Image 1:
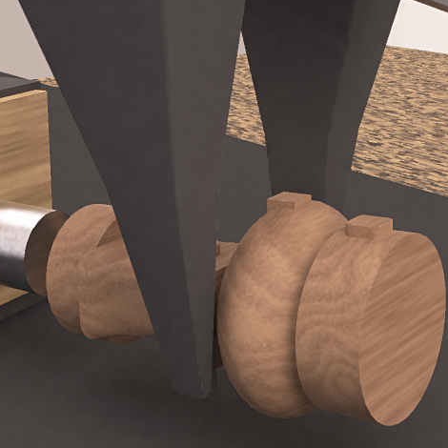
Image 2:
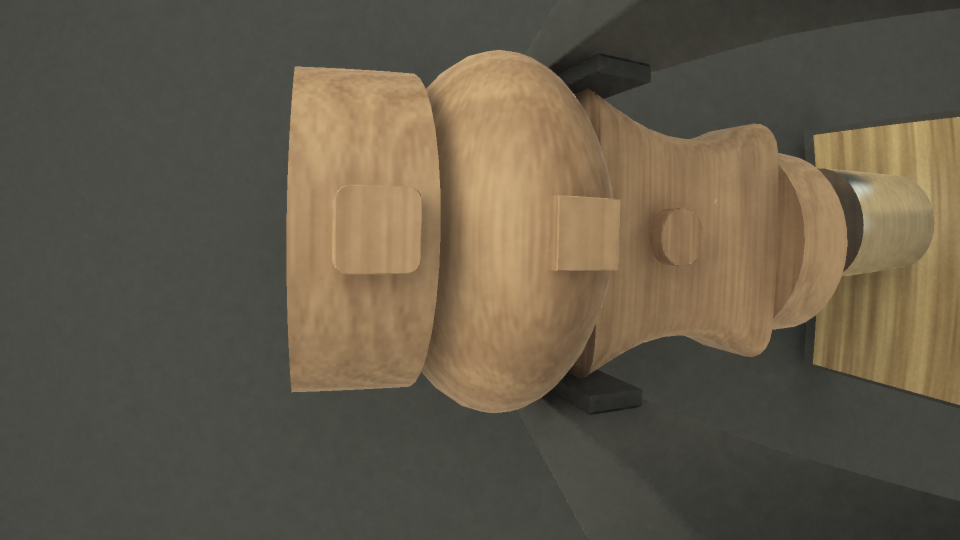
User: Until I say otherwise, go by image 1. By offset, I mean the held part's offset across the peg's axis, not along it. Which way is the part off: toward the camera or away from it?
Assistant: Away from the camera, 4.1 mm.

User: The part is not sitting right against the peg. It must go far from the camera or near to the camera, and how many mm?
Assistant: Near to the camera, by 4.1 mm.

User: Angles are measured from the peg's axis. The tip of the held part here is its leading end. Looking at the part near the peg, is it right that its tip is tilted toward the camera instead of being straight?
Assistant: No

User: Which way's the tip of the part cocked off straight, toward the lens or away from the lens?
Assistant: Away

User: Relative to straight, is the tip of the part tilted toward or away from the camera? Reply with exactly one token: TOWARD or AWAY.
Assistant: AWAY

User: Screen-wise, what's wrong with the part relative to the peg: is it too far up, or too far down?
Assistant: It's too far down on the screen.

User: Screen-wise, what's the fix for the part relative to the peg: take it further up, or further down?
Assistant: Take it further up on the screen.
